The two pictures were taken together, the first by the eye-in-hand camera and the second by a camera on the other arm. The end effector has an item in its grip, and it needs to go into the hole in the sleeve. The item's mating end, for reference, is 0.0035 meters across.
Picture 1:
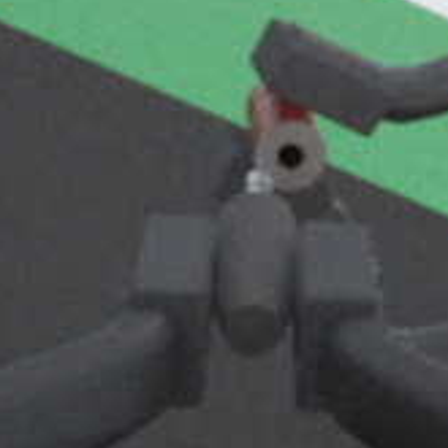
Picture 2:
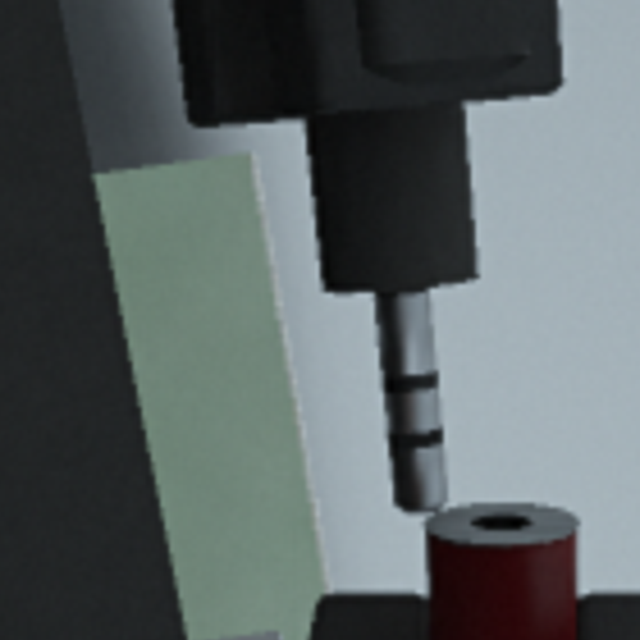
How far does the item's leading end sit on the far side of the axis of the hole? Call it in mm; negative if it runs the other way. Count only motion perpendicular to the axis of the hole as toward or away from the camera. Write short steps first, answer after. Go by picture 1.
Picture 1: tip at [258, 181], hole at [290, 156]
Picture 2: tip at [422, 510], hole at [501, 523]
Let g be the gap along the axis, d the offset away from picture 1's camera, and s the offset to the right in picture 1
s ≈ -5.0 mm
In picture 1 it looks 2.0 mm out along the axis: 0.35 g + 0.93 d + 0.05 s = 2.0
In picture 2 it looks 0.9 mm out along the axis: 0.96 g - 0.18 d - 0.2 s = 0.9
Solving: g = 0.3 mm, d = 2.3 mm
Answer: +2.3
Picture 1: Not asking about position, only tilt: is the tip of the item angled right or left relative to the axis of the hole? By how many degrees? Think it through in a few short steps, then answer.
Tip at [258, 181]
30 mm back along its center line: [254, 288]
If it were straight, that would be at [277, 279]
The difference has a component of 25.3 px left
At about 9.07 px/mm, that's 25.3 / 9.07 = 2.8 mm
Its rear end leans asin(2.8 / 30) = 5° that way, so its tip points right
Answer: right, 5°
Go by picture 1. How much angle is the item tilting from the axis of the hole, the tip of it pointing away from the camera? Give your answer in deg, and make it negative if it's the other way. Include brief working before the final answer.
If it were straight, the item would be seen about 21° from end-on
It's seen about 23° from end-on
Its rear end leans 23 - 21 = 2° away from the camera, so its tip points towards the camera
Answer: -2
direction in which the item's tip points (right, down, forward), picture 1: [0.04, -0.47, 0.88]
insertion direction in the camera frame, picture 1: [-0.05, -0.44, 0.90]
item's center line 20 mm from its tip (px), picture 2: [390, 181]
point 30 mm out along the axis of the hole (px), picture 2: [498, 3]
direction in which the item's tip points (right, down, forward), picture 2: [0.08, 0.94, 0.32]
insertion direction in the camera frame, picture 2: [0.01, 0.93, 0.38]
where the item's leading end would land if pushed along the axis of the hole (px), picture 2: [422, 514]
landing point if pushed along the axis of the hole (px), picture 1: [258, 180]
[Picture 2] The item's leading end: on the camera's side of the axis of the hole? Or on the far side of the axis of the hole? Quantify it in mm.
far side, 2.4 mm
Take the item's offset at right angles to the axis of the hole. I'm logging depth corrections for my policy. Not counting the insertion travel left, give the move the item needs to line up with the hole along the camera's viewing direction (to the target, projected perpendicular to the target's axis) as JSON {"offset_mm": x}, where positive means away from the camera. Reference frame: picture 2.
{"offset_mm": -2.4}
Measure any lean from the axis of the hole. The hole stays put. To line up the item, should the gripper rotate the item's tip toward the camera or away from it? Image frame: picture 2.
Rotate the tip 3° away from the camera.
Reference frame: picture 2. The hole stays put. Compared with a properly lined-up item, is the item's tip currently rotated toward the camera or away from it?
The tip is rotated 3° toward the camera.
